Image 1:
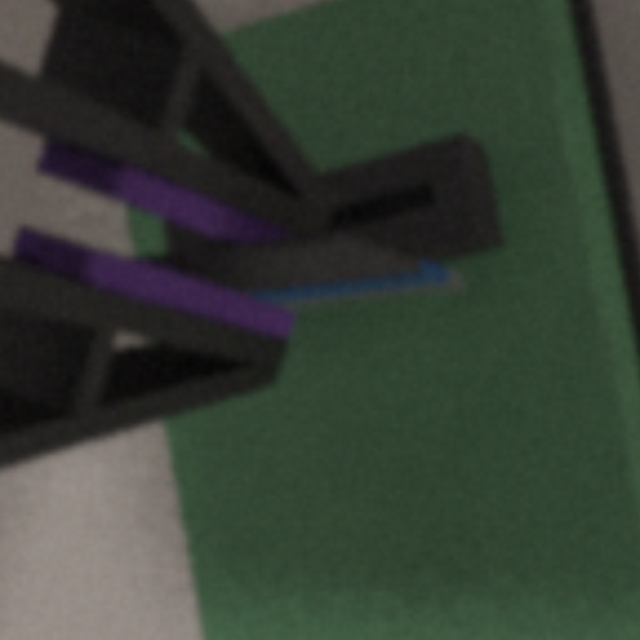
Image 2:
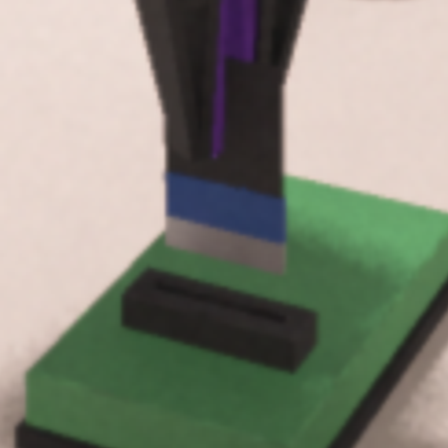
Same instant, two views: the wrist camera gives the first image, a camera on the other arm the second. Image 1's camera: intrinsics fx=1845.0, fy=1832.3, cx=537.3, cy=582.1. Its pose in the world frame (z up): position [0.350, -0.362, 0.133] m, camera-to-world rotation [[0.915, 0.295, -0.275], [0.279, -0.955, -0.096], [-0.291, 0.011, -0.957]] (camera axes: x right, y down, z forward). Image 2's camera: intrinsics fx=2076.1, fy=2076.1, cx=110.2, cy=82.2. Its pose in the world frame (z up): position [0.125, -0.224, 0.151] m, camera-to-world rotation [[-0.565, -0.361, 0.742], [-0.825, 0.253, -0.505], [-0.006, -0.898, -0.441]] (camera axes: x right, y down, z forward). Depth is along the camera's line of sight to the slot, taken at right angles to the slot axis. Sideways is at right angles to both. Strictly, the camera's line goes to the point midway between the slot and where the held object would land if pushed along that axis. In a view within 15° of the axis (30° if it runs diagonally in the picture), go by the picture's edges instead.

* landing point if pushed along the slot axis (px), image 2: (224, 274)
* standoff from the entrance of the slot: 2 mm
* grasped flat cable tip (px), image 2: (224, 258)
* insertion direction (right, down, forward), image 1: [0.29, -0.01, 0.96]
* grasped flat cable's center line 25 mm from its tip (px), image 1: (194, 258)

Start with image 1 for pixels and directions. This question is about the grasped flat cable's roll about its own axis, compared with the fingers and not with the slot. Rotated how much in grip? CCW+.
+24°

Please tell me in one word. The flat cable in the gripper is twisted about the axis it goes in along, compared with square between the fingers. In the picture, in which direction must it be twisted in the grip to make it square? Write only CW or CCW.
CW
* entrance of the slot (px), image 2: (218, 300)
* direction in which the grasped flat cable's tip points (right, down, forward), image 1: [0.22, -0.07, 0.97]
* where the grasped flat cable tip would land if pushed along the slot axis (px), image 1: (356, 300)

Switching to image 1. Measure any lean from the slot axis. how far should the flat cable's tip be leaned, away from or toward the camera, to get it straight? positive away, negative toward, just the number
-5°

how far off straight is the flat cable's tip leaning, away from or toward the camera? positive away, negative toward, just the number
+5°
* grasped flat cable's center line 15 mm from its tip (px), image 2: (223, 145)
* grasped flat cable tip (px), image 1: (343, 295)
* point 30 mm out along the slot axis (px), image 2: (223, 77)
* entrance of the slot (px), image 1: (315, 225)
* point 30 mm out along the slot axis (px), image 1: (83, 125)
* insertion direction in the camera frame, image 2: [0.01, 0.90, 0.44]
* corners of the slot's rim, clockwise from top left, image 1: (200, 244), (431, 181), (435, 204), (204, 267)

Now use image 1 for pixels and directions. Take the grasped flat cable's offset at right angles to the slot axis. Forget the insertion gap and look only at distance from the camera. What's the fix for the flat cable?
Move it away from the camera.

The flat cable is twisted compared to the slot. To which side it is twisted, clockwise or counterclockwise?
Clockwise

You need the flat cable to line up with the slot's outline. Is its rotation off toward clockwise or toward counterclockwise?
It's off toward clockwise.

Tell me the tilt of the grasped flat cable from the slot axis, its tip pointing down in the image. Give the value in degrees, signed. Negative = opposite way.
-2

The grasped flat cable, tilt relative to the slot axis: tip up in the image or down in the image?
up
